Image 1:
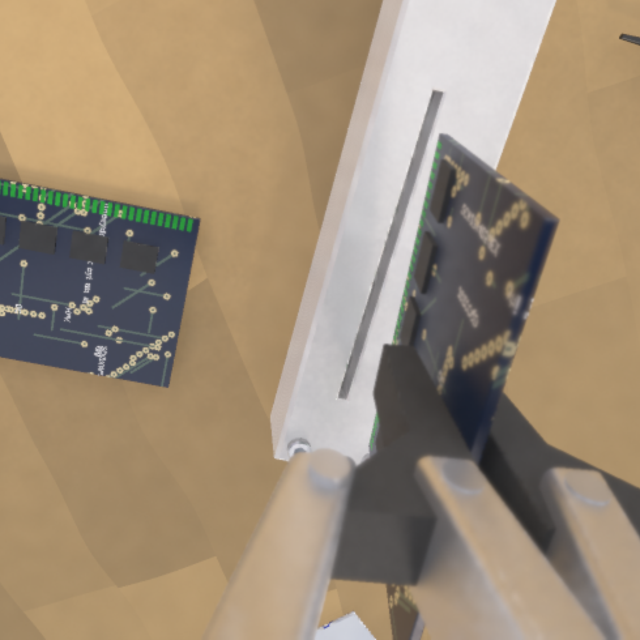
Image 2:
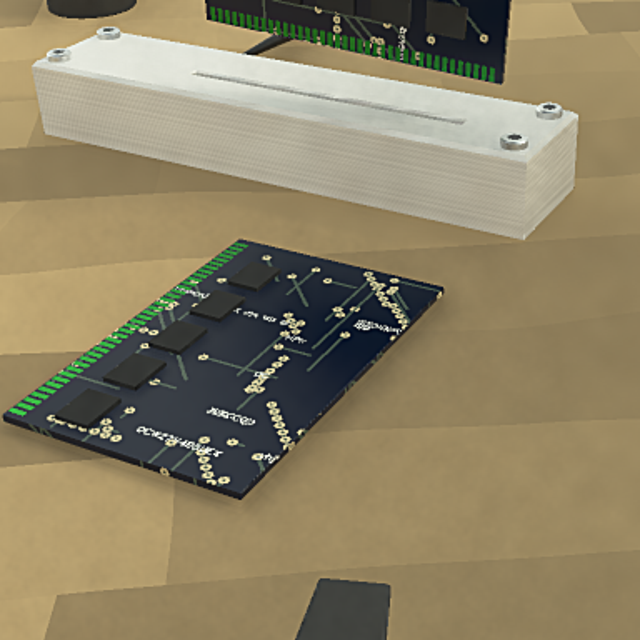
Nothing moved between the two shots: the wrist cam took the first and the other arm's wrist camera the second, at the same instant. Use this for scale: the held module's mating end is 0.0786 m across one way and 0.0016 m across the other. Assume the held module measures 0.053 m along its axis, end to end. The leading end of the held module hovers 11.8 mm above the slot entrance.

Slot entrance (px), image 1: (386, 258)
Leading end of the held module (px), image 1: (403, 309)
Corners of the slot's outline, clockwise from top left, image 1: (432, 93), (443, 96), (347, 397), (338, 395)
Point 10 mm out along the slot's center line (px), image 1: (398, 272)
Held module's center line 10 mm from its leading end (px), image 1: (410, 332)
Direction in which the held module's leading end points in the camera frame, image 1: [0.14, -0.37, 0.92]
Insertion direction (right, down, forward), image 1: [0.01, -0.29, 0.96]
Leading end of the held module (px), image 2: (351, 50)
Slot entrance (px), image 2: (321, 95)
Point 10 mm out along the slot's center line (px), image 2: (319, 56)
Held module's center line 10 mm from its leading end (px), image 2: (351, 12)
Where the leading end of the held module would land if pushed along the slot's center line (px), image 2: (353, 96)
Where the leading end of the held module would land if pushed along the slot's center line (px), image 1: (388, 290)

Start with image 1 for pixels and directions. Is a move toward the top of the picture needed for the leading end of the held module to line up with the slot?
Yes

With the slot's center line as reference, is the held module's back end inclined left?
Yes

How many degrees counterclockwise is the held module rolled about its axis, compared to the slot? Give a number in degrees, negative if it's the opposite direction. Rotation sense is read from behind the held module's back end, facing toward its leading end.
+7

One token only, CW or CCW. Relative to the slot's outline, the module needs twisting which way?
CW

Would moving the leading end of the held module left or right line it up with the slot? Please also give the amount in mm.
1.2 mm left

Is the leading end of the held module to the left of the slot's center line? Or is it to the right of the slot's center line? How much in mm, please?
1.2 mm right

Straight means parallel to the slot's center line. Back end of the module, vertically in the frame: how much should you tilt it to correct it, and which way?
5°, up

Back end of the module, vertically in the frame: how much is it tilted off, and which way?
5°, down

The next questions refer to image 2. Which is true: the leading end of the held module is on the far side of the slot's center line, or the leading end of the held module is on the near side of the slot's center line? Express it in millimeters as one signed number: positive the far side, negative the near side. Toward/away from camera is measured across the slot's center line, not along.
-1.6

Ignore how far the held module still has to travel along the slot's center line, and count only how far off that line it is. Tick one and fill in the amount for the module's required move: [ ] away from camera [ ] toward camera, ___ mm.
Away from camera, 1.6 mm

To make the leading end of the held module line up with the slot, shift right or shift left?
Left

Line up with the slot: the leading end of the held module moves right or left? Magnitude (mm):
8.0 mm left
